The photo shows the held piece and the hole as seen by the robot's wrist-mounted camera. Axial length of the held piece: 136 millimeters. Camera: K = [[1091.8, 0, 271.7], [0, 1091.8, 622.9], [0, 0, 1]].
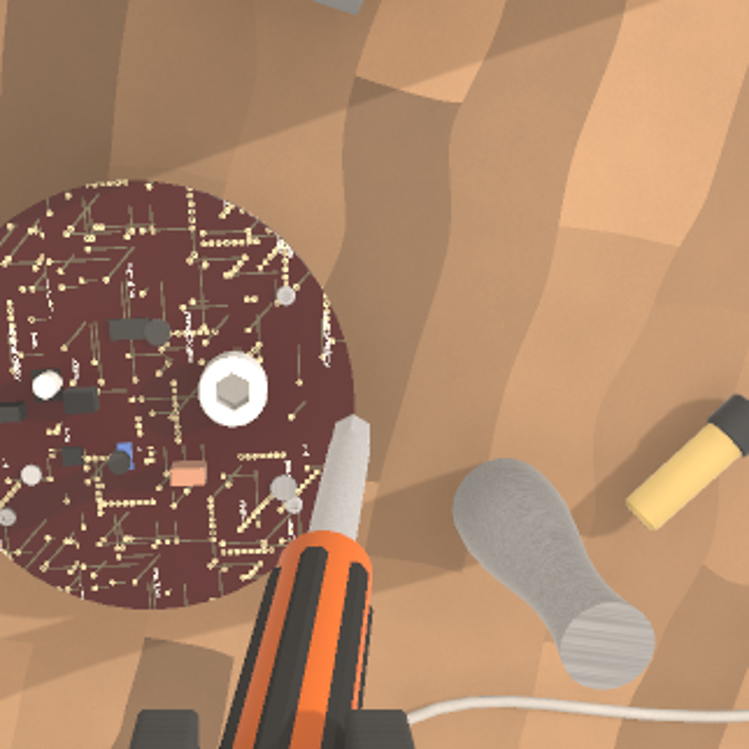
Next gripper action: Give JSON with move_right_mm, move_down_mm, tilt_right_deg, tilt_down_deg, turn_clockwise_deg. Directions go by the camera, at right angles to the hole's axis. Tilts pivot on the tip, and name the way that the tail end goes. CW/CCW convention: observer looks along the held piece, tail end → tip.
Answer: {"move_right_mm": -25.7, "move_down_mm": -3.9, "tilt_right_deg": 8, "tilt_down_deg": -10, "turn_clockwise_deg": -3}
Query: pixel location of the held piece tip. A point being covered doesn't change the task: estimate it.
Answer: (352, 432)
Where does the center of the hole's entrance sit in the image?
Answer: (232, 392)
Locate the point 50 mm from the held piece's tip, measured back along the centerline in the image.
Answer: (331, 541)
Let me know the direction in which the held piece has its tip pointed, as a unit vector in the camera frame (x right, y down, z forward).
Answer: [0.14, -0.51, 0.85]
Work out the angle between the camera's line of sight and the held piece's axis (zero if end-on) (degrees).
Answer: 22°
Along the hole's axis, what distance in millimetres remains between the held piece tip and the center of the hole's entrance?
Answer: Unclear from nearly end-on: probably 18 to 44 mm. A side view would help.
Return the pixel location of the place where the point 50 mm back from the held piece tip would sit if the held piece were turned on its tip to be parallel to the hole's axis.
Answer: (373, 492)
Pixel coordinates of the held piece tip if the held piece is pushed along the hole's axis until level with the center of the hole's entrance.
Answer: (344, 409)
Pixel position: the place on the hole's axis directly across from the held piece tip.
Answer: (228, 413)
